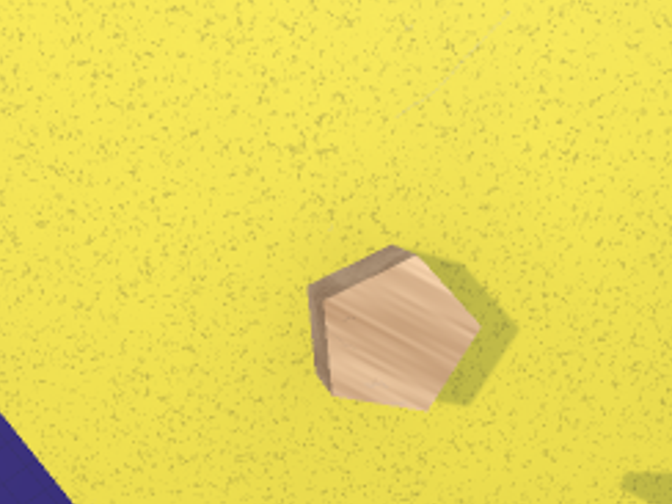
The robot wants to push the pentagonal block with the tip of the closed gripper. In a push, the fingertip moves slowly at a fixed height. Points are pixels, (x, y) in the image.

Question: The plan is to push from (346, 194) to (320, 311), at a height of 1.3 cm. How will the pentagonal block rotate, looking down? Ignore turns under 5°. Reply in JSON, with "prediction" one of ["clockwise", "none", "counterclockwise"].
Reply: {"prediction": "counterclockwise"}
